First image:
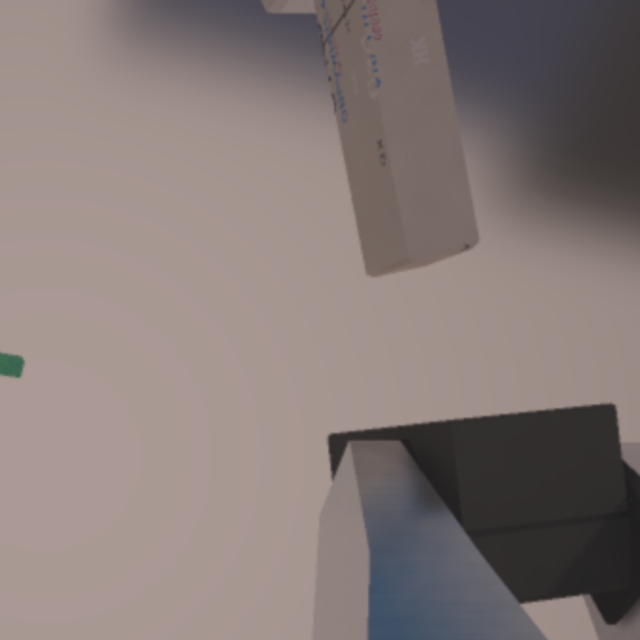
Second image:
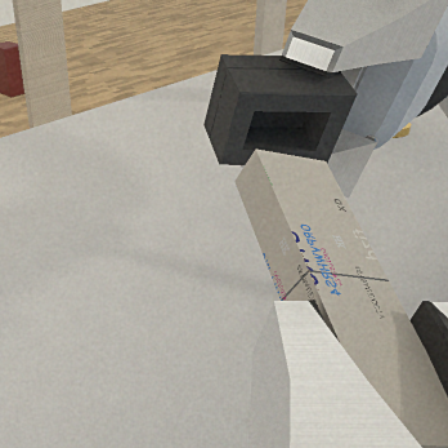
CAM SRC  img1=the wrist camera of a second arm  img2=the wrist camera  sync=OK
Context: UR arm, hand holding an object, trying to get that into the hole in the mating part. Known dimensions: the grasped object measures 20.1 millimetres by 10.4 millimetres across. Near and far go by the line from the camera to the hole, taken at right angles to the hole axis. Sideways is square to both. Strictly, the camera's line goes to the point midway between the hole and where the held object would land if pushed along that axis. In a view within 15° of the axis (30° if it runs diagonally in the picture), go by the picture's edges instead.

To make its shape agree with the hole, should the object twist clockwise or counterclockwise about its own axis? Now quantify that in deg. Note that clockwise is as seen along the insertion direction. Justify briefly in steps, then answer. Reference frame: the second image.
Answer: Across its leading end, its midline runs from x=269, y=182 to x=288, y=155
Matched to the hole, that would run from x=273, y=182 to x=284, y=155
So it's rolled about 13° clockwise
So: Counterclockwise, 13°

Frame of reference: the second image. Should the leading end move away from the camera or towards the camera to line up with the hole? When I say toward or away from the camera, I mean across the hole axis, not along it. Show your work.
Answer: The second image: leading end at x=278, y=169, hole at x=285, y=131
The first image: leading end at x=419, y=264, hole at x=455, y=419
Let g be the gap along the axis, d the offset away from the second image's camera, and s the offset to the right in the second image
s ≈ -5.8 mm
In the second image it looks 7.3 mm out along the axis: 0.61 g + 0.79 d + 0.02 s = 7.3
In the first image it looks 24.9 mm out along the axis: 1.0 g + 0.01 d = 24.9
Solving: g = 25.0 mm, d = -9.9 mm
So: Away

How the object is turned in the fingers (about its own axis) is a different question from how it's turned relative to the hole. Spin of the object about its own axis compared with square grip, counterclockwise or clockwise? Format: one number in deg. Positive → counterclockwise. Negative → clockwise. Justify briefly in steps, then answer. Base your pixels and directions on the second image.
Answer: Across its leading end, its midline runs from x=269, y=182 to x=288, y=155
Square in the fingers, that would run from x=273, y=182 to x=284, y=155
So it's rolled about 13° clockwise
So: -13

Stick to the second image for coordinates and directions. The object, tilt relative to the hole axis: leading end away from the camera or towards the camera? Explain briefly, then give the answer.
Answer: If it were straight, the object would be seen about 40° from end-on
It's seen about 47° from end-on
Its rear end leans 47 - 40 = 7° away from the camera, so its leading end points towards the camera
So: Towards
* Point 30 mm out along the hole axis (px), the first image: x=432, y=213
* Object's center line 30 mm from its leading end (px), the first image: x=383, y=72
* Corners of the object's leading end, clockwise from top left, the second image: x=255, y=150, x=320, y=161, x=300, y=187, x=238, y=177
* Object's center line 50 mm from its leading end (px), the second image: x=353, y=332
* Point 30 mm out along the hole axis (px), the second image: x=321, y=194
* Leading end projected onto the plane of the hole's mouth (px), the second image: x=253, y=117
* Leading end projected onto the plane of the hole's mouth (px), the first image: x=437, y=422

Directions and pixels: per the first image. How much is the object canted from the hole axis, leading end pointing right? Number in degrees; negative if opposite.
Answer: 4

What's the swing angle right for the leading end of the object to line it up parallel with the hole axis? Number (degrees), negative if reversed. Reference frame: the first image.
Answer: -4
